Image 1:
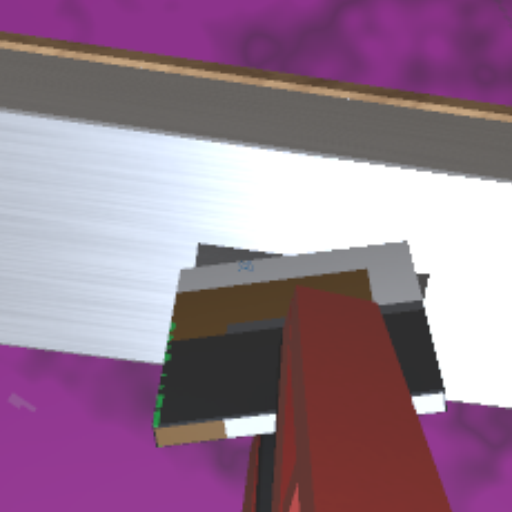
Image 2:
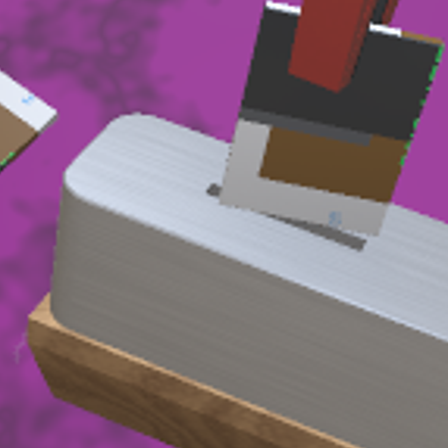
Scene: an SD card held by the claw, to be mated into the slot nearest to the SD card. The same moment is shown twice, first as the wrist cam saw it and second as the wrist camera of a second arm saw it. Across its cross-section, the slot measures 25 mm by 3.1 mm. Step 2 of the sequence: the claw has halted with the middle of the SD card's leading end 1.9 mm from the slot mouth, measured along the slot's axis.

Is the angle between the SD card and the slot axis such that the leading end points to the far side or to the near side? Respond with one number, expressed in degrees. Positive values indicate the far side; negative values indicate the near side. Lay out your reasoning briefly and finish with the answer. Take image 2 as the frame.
If it were straight, the SD card would be seen about 53° from end-on
It's seen about 56° from end-on
Its tail end leans 56 - 53 = 3° to the far side, so its leading end points to the near side
Answer: -3
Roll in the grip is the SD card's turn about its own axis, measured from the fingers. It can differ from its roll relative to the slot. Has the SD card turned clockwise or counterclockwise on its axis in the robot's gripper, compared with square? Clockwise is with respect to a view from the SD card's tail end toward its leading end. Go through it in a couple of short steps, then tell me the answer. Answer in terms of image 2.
Across its leading end, its midline runs from (218,200) to (377,233)
Square in the fingers, that would run from (226,185) to (373,249)
So it's rolled about 21° counterclockwise
Answer: Counterclockwise
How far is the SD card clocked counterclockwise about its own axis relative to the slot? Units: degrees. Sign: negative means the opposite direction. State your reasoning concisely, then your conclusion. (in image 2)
Across its leading end, its midline runs from (218,200) to (377,233)
Matched to the slot, that would run from (223,188) to (375,245)
So it's rolled about 16° counterclockwise
Answer: 16
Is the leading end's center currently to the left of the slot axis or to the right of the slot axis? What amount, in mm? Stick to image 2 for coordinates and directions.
1.9 mm right
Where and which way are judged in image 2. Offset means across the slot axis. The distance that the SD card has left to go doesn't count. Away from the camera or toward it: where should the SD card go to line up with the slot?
Away from it
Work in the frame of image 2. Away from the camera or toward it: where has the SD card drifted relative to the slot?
Toward it
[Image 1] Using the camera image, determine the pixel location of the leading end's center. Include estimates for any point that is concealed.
(295,263)
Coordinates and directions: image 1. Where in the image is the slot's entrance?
(312,272)
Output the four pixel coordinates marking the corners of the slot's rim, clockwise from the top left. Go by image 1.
(198,242), (429,274), (424,300), (194,270)
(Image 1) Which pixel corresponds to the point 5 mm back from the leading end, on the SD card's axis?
(295,282)
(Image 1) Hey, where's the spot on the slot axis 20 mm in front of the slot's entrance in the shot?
(319,352)
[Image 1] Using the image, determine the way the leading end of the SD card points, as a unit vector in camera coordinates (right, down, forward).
[-0.02, -0.40, 0.92]
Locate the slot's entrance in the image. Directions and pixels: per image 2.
(285,216)
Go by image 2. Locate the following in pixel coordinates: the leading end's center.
(298,217)
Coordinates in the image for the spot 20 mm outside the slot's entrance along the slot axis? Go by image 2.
(315,105)
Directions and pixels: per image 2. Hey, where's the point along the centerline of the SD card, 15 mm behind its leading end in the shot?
(323,132)
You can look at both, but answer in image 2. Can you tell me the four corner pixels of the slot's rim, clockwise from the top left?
(212,182), (366,240), (361,251), (204,193)
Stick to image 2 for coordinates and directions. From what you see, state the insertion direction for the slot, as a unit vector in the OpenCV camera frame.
[-0.19, 0.77, 0.60]
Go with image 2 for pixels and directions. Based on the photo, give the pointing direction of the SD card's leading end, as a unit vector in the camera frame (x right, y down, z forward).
[-0.21, 0.79, 0.57]
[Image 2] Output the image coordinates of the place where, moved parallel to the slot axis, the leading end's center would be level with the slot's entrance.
(295,226)
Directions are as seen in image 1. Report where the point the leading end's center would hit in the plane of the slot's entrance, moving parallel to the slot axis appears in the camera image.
(294,256)
